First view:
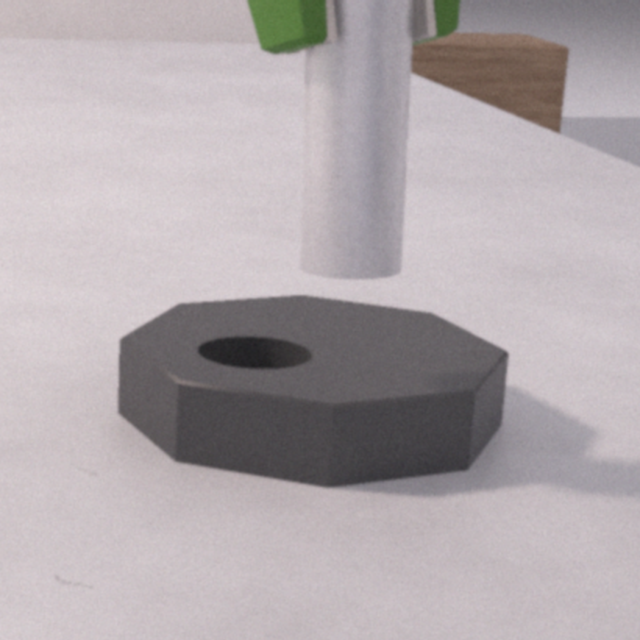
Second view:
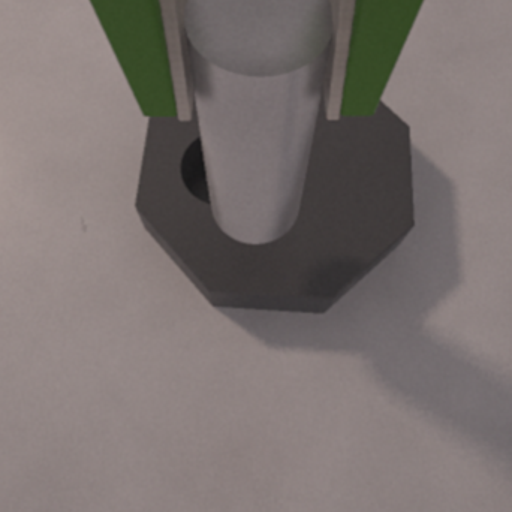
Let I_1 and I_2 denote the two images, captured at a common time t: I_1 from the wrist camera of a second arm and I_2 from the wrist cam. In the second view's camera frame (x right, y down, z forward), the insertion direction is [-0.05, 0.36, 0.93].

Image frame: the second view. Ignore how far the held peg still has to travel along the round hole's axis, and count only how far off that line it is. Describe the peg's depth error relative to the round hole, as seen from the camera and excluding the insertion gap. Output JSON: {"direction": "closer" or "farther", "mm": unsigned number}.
{"direction": "closer", "mm": 19}
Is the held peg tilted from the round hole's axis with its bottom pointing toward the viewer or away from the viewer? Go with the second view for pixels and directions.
Toward
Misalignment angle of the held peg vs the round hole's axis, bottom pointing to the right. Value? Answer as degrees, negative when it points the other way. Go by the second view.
1
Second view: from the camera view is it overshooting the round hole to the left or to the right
to the right
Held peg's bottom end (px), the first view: (350, 268)
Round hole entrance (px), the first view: (254, 352)
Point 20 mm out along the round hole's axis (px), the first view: (260, 248)
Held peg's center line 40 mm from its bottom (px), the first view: (358, 38)
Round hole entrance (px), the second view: (223, 167)
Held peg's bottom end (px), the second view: (255, 203)
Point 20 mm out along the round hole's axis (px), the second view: (220, 124)
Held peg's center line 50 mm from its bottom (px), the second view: (259, 26)
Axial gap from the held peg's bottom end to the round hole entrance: 20 mm
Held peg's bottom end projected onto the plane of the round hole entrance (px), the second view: (253, 237)
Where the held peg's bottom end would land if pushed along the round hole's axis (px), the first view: (343, 376)
